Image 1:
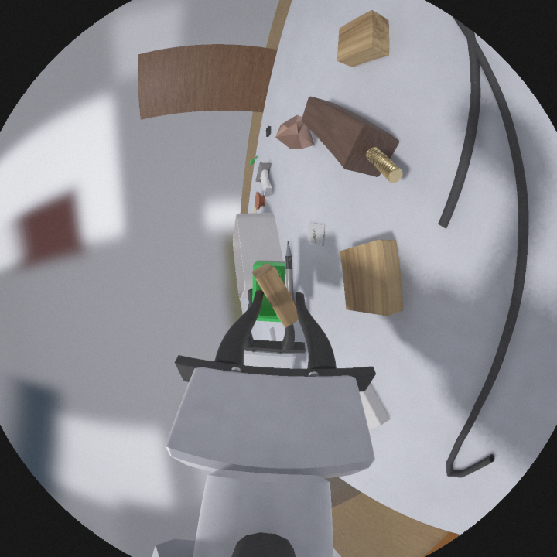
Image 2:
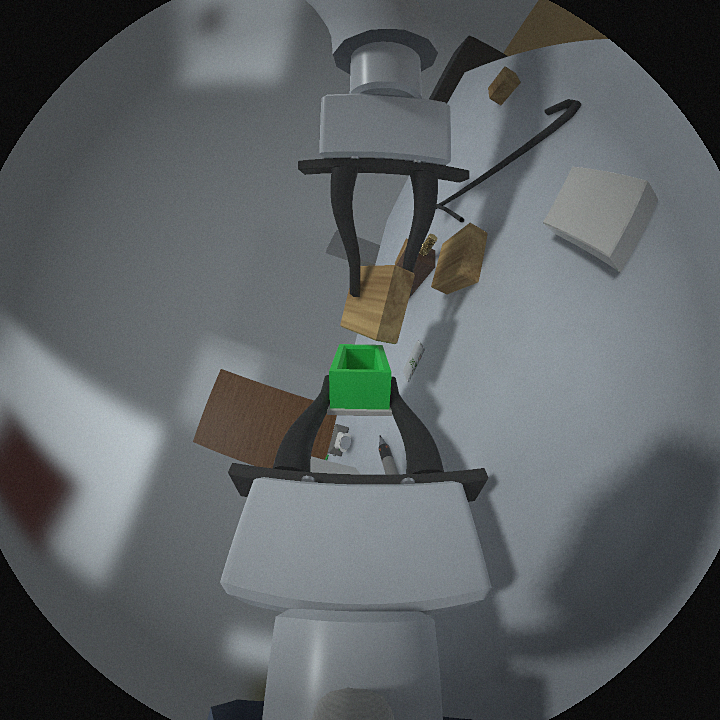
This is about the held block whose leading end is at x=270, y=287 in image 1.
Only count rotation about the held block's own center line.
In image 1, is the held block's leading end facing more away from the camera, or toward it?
away

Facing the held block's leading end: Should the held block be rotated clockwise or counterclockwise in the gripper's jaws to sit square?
counterclockwise

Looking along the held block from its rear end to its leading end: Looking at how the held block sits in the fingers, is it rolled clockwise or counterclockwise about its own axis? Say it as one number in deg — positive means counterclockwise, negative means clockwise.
32.1
